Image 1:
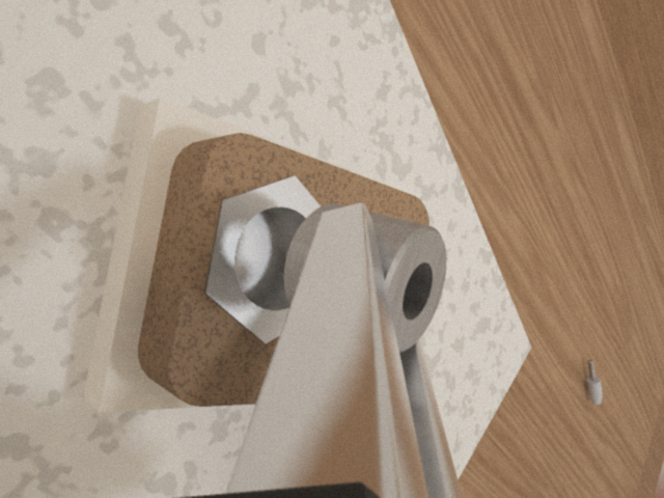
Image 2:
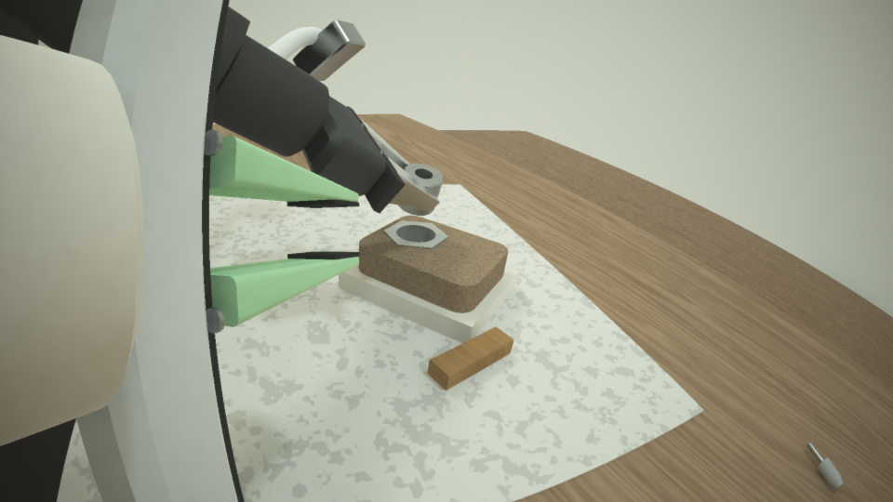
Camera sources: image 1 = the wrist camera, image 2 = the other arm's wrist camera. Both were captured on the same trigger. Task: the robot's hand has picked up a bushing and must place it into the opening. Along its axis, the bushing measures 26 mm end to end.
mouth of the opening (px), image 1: (280, 258)
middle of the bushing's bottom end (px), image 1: (324, 260)
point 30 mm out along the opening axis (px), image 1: (352, 268)
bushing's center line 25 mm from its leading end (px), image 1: (413, 289)
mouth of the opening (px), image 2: (416, 233)
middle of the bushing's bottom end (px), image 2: (415, 203)
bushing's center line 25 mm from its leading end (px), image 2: (423, 175)
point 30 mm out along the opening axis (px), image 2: (419, 196)
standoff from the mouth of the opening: 23 mm
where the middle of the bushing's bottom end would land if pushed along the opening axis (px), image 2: (412, 231)
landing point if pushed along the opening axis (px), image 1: (271, 253)
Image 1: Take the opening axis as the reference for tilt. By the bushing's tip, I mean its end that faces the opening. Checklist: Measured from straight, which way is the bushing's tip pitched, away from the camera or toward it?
The tip is pitched 14° toward the camera.
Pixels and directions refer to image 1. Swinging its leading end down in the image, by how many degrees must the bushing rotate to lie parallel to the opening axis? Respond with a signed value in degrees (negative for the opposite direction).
9
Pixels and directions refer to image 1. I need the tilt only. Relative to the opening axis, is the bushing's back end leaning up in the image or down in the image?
down
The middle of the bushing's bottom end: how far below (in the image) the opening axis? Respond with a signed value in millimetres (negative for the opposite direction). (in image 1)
-1
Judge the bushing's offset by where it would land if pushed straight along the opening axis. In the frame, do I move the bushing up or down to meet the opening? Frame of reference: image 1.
down
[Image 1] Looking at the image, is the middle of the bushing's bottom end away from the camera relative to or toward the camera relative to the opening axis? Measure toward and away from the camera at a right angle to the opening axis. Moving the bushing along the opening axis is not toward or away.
toward
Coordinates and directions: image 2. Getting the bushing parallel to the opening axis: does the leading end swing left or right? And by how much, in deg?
right, 8 degrees
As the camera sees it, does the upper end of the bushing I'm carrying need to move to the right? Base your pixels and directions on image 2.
No
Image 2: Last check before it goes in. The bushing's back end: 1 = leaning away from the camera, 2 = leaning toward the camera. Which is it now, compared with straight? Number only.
2
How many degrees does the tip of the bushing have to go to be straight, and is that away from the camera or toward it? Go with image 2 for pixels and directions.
14°, toward the camera
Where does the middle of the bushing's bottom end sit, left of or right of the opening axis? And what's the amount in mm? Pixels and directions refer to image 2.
left, 2 mm
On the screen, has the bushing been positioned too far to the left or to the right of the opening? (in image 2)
It has been positioned too far to the left.
